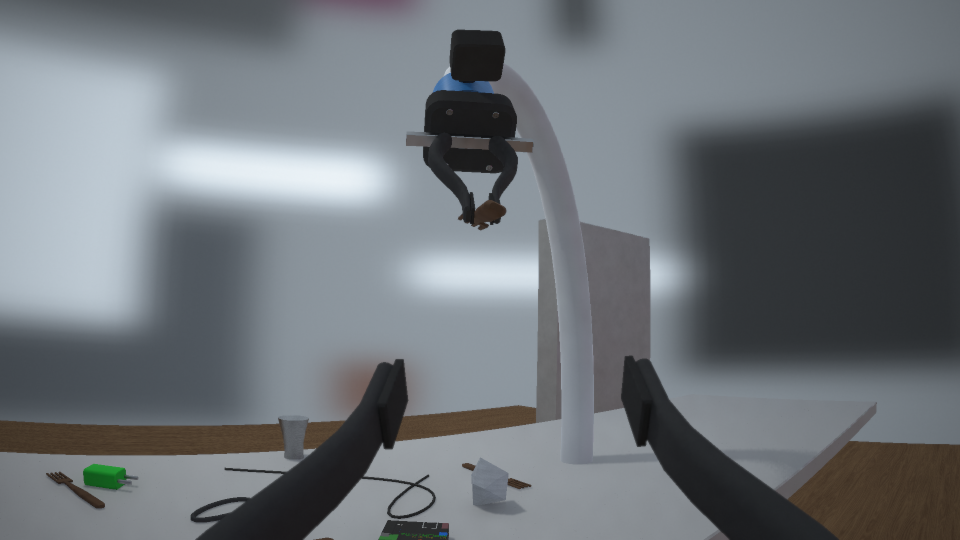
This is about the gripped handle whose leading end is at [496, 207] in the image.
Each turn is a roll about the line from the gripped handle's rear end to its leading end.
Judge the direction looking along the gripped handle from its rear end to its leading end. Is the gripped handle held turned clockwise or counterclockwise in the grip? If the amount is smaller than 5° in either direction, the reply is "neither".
Counterclockwise

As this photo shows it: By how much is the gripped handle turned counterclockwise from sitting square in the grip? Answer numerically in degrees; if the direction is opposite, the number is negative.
-24

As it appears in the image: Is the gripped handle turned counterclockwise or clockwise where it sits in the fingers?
Clockwise

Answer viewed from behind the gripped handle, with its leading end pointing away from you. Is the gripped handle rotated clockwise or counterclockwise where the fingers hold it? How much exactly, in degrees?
24° counterclockwise
